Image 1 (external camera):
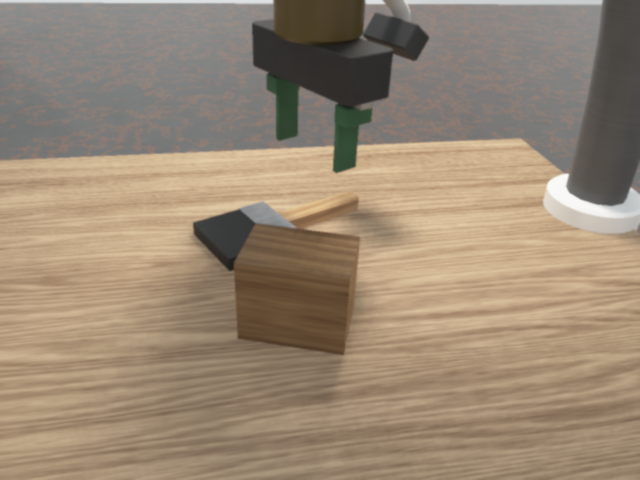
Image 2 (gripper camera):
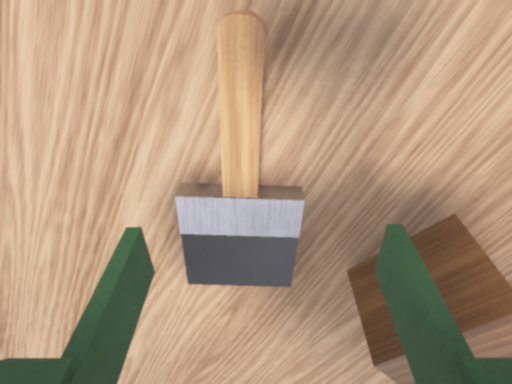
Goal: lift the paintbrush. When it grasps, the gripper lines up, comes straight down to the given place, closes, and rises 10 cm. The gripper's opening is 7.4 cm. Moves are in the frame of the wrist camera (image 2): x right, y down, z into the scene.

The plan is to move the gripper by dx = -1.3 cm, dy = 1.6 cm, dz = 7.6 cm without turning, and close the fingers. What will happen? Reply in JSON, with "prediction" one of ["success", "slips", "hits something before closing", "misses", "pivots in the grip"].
{"prediction": "misses"}

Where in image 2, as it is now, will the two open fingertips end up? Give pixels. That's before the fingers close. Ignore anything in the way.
[170, 252] and [303, 251]

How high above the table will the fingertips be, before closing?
2.0 cm

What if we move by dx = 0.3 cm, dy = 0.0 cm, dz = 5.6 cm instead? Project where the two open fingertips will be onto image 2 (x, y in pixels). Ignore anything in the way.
[192, 228] and [341, 227]

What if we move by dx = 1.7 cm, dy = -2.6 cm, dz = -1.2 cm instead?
[196, 166] and [457, 162]

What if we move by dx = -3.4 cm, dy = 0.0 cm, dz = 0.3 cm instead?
[51, 246] and [272, 244]

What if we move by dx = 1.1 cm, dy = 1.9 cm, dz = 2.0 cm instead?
[194, 288] and [387, 286]
